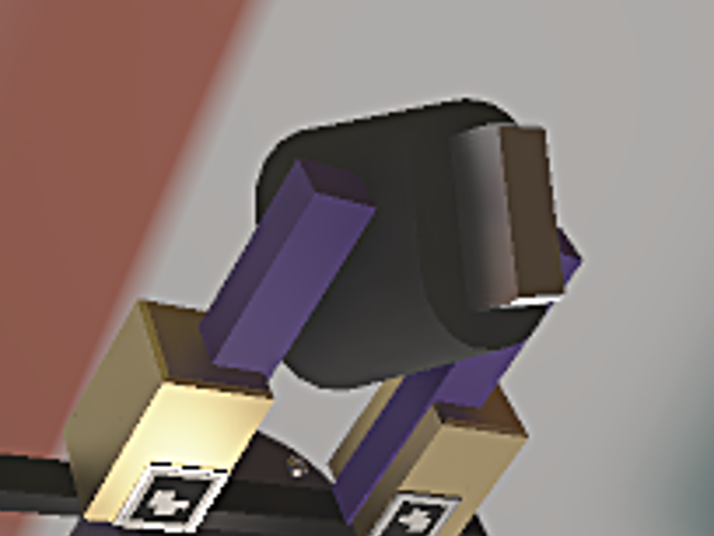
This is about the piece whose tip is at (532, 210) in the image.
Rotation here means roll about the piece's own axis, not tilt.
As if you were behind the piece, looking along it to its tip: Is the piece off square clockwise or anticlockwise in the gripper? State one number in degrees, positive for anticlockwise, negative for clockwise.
-13
